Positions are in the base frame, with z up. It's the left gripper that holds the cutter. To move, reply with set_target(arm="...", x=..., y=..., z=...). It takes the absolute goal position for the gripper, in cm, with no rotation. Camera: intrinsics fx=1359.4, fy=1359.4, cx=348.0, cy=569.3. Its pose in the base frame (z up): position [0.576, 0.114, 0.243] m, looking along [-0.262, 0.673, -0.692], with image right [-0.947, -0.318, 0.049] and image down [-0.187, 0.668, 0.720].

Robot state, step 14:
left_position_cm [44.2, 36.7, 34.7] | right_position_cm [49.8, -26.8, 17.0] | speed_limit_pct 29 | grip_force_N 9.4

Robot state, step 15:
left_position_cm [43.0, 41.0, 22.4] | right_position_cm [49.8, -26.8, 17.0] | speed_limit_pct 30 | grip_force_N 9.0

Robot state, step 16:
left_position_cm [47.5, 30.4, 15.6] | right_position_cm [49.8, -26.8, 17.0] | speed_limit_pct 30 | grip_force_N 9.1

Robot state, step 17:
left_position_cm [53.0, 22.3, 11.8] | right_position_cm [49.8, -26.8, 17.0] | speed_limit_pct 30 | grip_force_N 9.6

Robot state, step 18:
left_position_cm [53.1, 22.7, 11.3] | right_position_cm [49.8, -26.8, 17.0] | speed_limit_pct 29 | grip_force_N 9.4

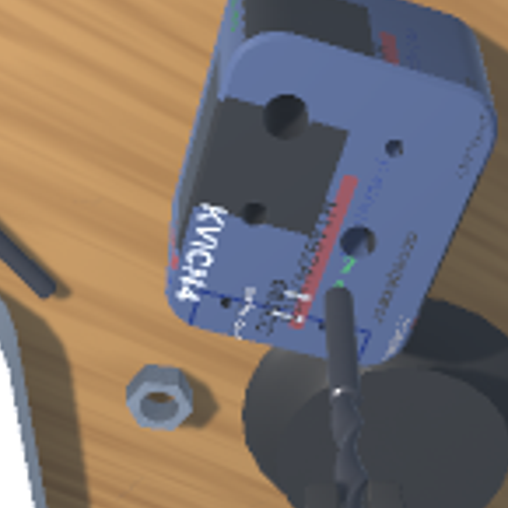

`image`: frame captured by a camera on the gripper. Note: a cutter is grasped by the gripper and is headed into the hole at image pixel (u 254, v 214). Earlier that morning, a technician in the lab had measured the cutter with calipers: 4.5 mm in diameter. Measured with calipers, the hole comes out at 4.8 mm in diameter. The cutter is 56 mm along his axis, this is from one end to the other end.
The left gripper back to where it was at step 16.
set_target(arm="left", x=47.5, y=30.4, z=15.6)

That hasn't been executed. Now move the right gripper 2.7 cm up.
set_target(arm="right", x=49.8, y=-26.8, z=19.7)

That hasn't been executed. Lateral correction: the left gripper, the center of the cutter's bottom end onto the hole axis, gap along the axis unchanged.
set_target(arm="left", x=54.0, y=24.2, z=11.3)
